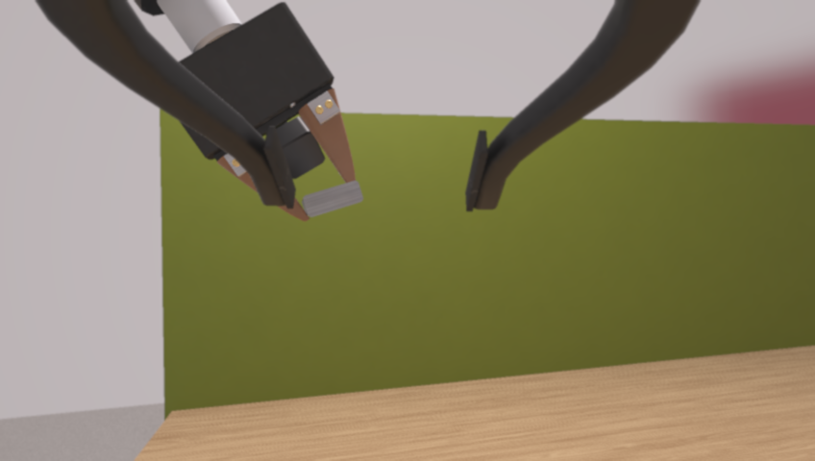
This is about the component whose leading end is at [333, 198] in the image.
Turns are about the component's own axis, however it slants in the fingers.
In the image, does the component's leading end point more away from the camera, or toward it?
Toward
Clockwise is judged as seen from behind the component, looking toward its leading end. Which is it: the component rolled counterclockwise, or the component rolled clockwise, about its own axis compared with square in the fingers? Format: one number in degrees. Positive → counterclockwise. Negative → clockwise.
17
